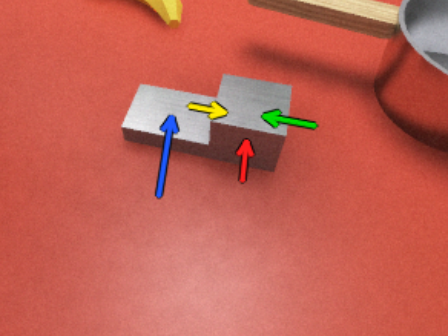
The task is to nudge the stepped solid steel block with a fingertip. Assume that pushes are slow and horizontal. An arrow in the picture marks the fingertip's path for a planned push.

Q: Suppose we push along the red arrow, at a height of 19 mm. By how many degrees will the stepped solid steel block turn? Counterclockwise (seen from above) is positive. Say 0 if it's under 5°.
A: 12
